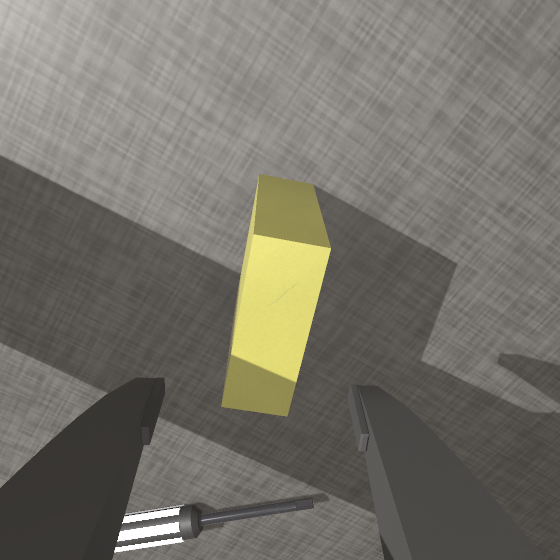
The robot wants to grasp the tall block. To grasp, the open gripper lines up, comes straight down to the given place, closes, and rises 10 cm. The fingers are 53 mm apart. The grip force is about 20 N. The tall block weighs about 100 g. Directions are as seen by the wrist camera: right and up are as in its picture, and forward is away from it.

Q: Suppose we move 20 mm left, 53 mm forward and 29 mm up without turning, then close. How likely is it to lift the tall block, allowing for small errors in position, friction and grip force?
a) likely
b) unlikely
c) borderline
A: b

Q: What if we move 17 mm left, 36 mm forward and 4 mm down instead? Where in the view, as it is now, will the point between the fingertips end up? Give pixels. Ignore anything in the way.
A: (213, 377)

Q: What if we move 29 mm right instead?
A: (355, 388)

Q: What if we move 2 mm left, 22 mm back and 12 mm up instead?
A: (246, 359)

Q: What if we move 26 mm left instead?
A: (168, 388)
